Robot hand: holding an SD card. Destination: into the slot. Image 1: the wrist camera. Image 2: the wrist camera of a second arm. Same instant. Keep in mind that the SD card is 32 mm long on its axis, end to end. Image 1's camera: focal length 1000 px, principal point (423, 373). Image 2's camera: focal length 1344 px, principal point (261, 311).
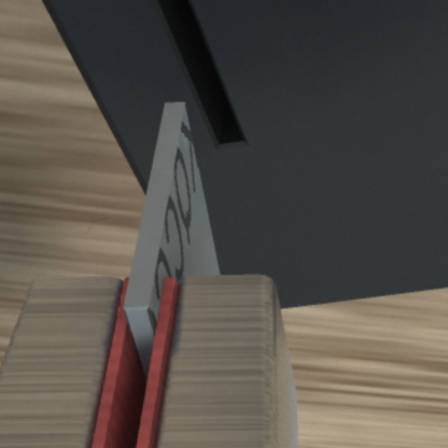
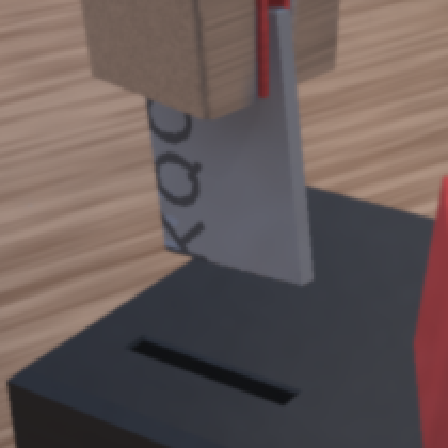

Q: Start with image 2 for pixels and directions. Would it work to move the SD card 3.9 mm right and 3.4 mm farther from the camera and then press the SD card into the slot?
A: Not yet. That move goes the wrong way. Tilt the SD card's back end 4 degrees right and 7 degrees closer to the camera, pivoting on its leading end. Roll it 9 degrees counterclockwise, as seen from its back end. Move the SD card 3.9 mm left and 3.4 mm farther from the camera. Then slide it straight in.
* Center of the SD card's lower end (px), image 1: (195, 196)
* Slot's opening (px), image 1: (197, 64)
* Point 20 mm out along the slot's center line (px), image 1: (178, 181)
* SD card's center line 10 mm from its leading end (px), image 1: (186, 252)
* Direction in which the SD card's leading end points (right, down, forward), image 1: [-0.07, -0.72, 0.69]
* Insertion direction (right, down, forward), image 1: [-0.03, -0.81, 0.59]
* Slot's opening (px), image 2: (210, 368)
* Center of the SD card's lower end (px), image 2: (236, 265)
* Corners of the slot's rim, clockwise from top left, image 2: (128, 347), (144, 336), (297, 391), (283, 403)
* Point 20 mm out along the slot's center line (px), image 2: (203, 232)
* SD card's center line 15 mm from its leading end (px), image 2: (223, 148)
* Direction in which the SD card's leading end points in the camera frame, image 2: [0.10, 0.92, 0.38]
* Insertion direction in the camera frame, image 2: [0.02, 0.87, 0.50]
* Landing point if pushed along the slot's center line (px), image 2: (240, 381)
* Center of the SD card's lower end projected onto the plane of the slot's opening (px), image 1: (209, 98)
